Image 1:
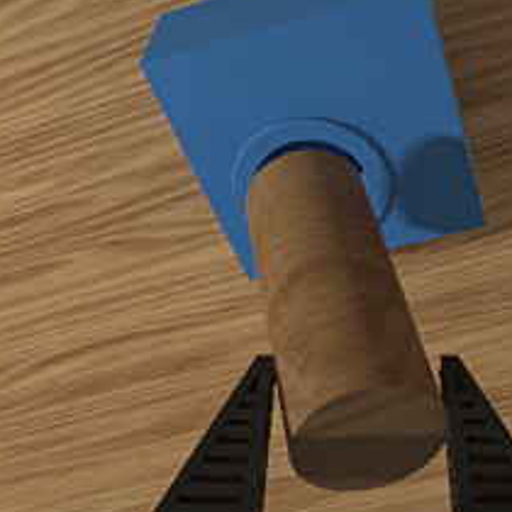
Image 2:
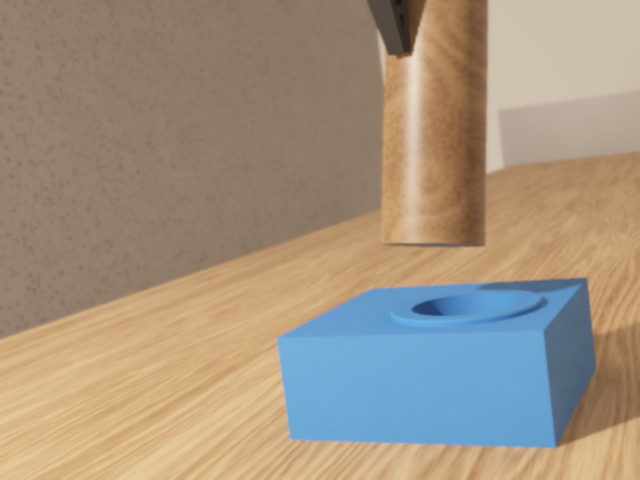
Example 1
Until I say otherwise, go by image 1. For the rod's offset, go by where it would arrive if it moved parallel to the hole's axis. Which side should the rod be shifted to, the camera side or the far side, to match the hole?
The far side, 7.7 mm.
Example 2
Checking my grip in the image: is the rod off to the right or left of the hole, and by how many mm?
Left, 0.9 mm
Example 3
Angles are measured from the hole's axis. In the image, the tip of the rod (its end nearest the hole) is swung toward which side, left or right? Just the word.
left
